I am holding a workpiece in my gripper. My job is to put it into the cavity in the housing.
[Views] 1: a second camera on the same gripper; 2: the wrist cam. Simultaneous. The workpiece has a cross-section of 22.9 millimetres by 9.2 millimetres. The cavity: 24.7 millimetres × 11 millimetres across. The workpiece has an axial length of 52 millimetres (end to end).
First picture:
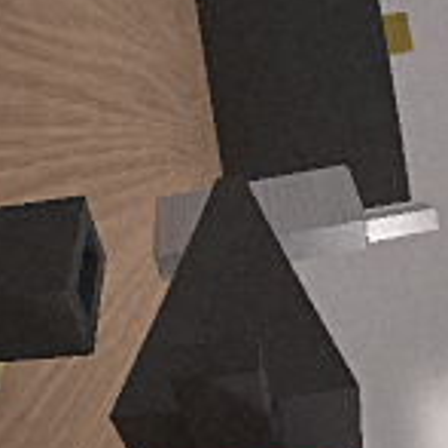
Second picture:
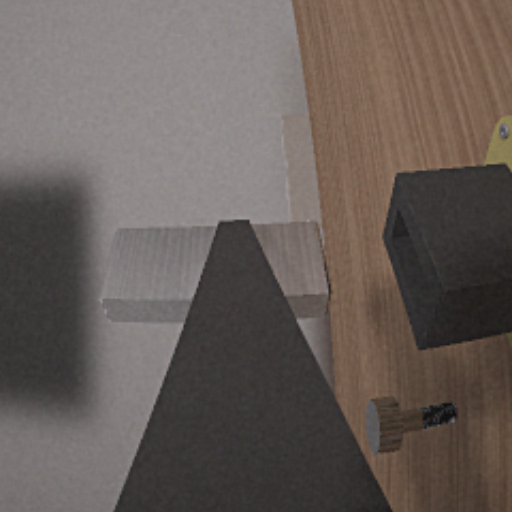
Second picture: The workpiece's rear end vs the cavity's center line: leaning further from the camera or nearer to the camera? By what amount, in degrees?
Further, 1°
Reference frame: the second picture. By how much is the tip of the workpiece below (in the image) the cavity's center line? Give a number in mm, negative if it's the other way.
-0.3
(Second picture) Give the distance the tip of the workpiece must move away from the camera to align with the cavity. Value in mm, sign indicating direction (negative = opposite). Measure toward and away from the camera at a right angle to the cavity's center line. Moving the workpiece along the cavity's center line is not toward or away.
-5.9
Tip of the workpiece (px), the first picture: (157, 239)
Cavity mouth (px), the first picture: (88, 272)
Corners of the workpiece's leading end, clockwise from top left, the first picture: (155, 202), (161, 223), (160, 278), (153, 257)
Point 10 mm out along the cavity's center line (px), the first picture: (125, 267)
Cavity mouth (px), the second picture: (408, 259)
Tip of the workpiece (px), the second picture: (323, 267)
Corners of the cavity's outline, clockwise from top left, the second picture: (398, 207), (429, 286), (417, 315), (390, 237)
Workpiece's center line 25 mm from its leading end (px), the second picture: (219, 272)
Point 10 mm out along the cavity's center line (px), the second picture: (367, 264)
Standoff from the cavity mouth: 19.4 mm
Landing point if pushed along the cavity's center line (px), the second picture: (400, 259)
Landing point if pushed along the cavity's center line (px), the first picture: (85, 249)
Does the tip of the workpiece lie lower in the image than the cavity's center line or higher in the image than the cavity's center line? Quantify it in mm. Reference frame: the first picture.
Higher, 5.9 mm
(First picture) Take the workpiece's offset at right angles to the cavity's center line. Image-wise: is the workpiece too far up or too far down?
Too far up
